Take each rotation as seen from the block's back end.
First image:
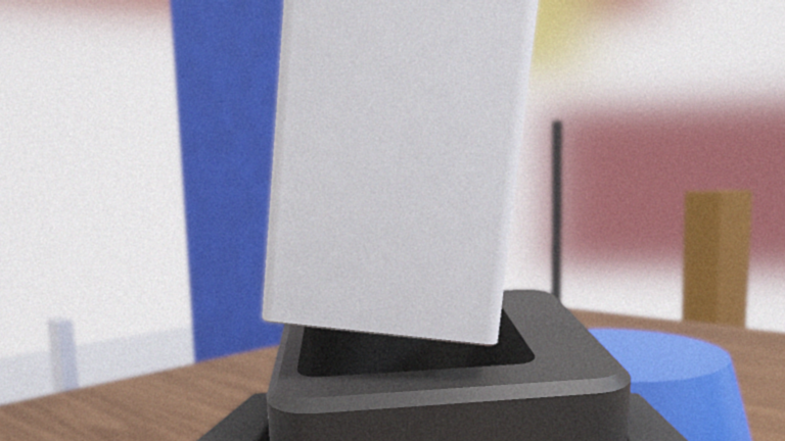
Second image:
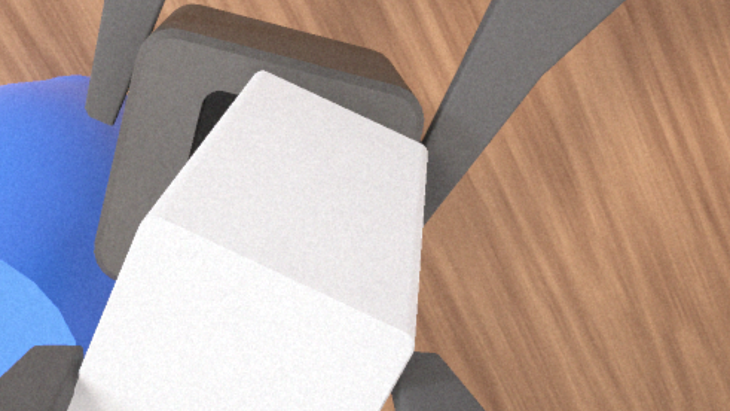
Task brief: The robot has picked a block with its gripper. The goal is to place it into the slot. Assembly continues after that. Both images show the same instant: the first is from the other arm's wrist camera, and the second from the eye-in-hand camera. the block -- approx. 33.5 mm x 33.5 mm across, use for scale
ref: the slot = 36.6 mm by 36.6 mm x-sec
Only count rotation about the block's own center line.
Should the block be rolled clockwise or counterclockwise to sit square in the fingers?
Counterclockwise
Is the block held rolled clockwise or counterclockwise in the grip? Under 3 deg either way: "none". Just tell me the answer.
Clockwise
